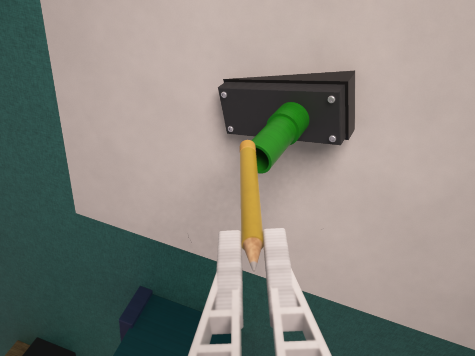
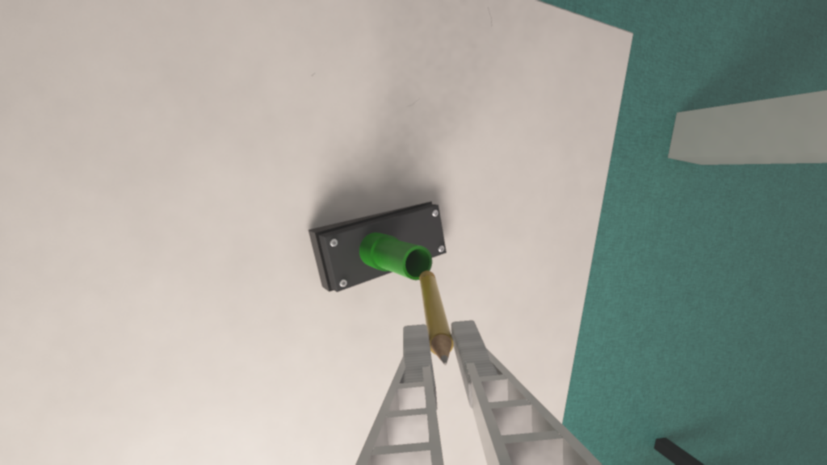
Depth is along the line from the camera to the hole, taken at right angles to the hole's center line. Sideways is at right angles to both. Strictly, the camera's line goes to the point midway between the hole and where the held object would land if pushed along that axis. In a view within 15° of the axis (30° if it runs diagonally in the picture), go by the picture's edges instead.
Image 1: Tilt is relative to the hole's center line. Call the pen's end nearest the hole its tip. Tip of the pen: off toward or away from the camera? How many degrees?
Away, 20°

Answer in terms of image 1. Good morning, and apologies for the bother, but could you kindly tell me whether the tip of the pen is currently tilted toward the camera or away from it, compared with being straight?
Away

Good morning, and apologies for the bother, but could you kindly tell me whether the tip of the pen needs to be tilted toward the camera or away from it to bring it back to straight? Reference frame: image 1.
Toward

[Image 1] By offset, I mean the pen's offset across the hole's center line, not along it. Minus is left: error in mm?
-9.5 mm

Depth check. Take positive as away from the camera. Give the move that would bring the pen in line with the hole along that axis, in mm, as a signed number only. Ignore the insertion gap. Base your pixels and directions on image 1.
+4.9

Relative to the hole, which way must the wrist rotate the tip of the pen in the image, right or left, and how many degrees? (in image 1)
Right, 22 degrees

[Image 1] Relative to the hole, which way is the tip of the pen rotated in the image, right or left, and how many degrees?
Left, 22 degrees

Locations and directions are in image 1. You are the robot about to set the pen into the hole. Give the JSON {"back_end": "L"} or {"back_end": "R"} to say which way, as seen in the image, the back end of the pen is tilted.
{"back_end": "R"}
